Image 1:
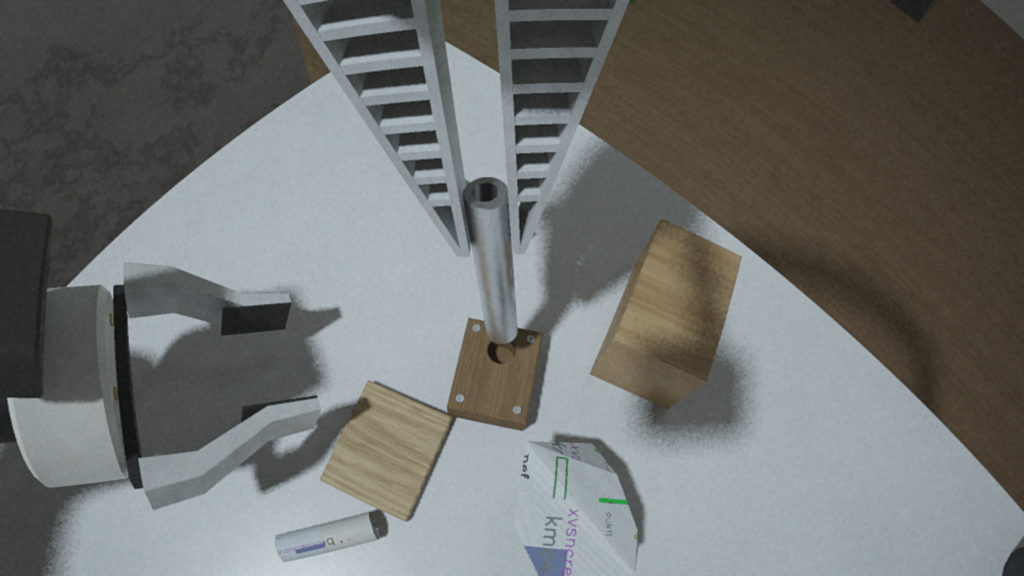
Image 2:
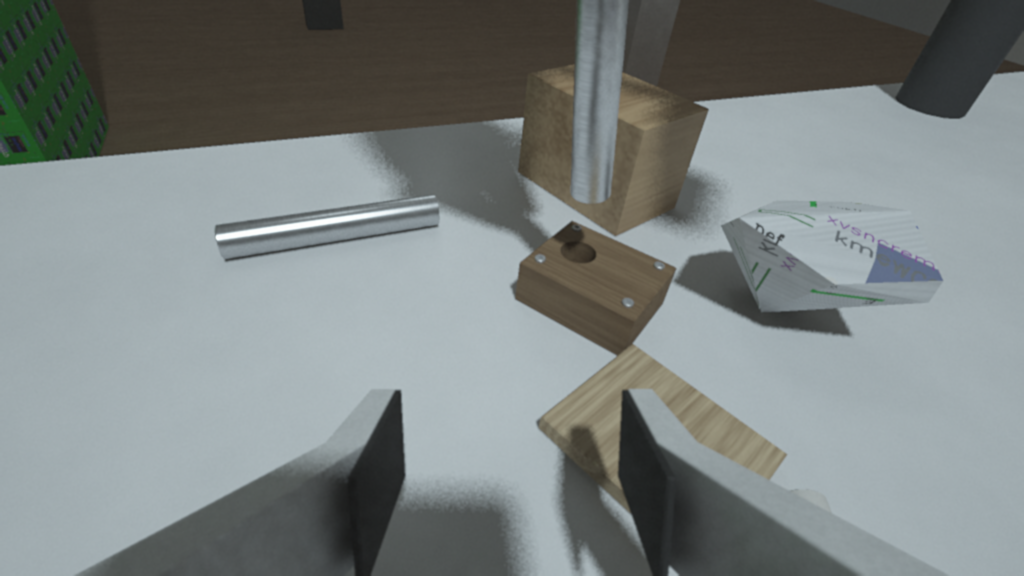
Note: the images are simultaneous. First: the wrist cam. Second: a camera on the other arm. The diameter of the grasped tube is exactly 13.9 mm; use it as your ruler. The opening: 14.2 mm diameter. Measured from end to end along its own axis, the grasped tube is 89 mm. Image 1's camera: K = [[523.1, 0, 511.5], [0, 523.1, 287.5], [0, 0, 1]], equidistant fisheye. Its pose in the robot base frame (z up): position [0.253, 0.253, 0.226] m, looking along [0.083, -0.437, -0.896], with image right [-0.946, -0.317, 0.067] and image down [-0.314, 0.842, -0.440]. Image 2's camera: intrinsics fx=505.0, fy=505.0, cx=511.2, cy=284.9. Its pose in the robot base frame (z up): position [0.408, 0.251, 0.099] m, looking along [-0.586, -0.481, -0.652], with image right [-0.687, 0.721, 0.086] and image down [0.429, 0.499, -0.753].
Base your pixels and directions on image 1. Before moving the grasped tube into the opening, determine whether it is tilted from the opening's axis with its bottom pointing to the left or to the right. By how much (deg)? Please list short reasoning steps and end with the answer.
Bottom at [501, 330]
50 mm back along its center line: [494, 265]
If it were straight, that would be at [508, 278]
The difference has a component of 16.5 px to the left
At about 2.79 px/mm, that's 16.5 / 2.79 = 5.9 mm
Its top leans asin(5.9 / 50) = 7° that way, so its bottom points to the right
Answer: Right, 7 deg

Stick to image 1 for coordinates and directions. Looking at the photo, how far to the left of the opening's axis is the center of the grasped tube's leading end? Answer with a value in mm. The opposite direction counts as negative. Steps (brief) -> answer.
Bottom at [501, 330], opening at [501, 350]
Gap along the axis ≈ 27.2 mm
Pushed straight in, it lands at [499, 350]
Its miss has a component of 2.5 px to the left
Scale that way ≈ 2.04 px/mm
Offset = 2.5 / 2.04 = 1.2 mm
Answer: 1.2

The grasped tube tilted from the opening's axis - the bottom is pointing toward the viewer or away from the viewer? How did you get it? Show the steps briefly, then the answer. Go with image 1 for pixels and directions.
Bottom at [501, 330]
50 mm back along its center line: [494, 265]
If it were straight, that would be at [508, 278]
The difference has a component of 11.3 px away from the viewer
At about 2.47 px/mm, that's 11.3 / 2.47 = 4.6 mm
Its top leans asin(4.6 / 50) = 5° that way, so its bottom points toward the viewer
Answer: Toward
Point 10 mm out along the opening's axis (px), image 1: [502, 343]
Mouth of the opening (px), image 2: [578, 252]
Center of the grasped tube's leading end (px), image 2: [590, 192]
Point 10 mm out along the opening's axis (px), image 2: [583, 230]
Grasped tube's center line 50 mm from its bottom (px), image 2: [599, 42]
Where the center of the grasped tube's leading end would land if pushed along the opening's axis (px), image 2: [577, 253]
